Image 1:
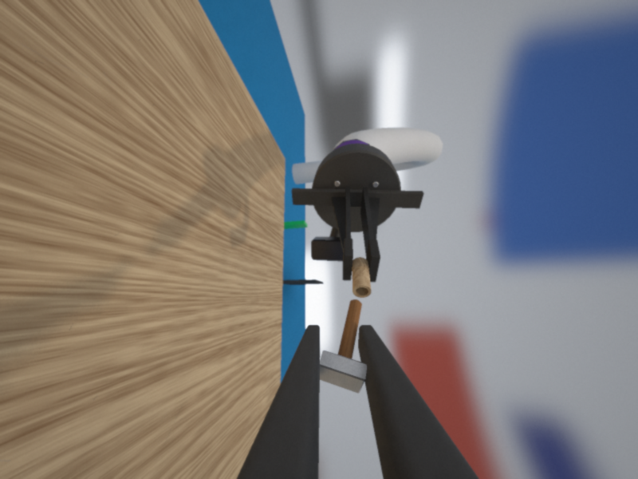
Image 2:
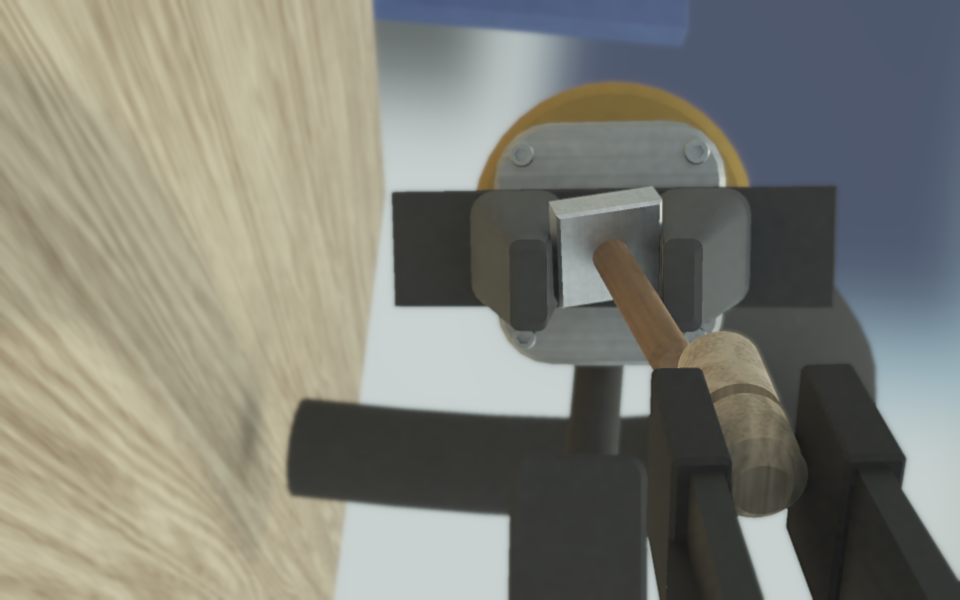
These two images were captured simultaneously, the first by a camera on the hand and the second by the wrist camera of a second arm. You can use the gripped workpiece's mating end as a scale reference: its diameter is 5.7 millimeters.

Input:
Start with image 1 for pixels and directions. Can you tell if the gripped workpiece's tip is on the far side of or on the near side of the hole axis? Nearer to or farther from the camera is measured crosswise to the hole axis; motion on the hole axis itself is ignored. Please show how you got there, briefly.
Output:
Image 1: leading end at (356, 301), hole at (361, 291)
Image 2: leading end at (673, 361), hole at (719, 367)
Let g be the gap along the axis, d the offset away from image 1's camera, and s the offset to the right in image 1
s ≈ -3.1 mm
In image 1 it looks 4.5 mm out along the axis: 0.76 g + 0.65 d + 0.01 s = 4.5
In image 2 it looks -5.2 mm across the axis (right is positive): 0.45 d + 0.89 s = -5.2
Solving: g = 10.6 mm, d = -5.4 mm
=> near side

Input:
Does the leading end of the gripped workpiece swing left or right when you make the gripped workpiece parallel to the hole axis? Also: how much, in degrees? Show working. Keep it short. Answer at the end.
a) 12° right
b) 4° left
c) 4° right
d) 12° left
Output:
Leading end at (356, 301)
30 mm back along its center line: (342, 368)
If it were straight, that would be at (359, 368)
The difference has a component of 17.4 px left
At about 2.72 px/mm, that's 17.4 / 2.72 = 6.4 mm
Its rear end leans asin(6.4 / 30) = 12° that way, so its leading end points right
=> d

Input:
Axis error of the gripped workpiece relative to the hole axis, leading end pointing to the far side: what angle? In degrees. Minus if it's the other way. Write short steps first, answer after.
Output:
If it were straight, the gripped workpiece would be seen about 52° from end-on
It's seen about 57° from end-on
Its rear end leans 57 - 52 = 5° to the far side, so its leading end points to the near side
=> -5

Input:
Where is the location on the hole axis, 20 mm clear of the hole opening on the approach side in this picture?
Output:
(364, 326)

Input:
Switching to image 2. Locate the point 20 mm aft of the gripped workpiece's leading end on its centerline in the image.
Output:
(627, 284)

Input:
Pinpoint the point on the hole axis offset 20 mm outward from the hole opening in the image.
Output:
(693, 293)

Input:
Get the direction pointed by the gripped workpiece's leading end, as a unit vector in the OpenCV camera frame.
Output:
[0.18, 0.51, -0.84]

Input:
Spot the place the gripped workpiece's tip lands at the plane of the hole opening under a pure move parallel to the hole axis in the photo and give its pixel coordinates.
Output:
(685, 405)

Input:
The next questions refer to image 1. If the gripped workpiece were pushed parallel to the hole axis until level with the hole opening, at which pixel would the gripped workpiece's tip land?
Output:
(355, 284)
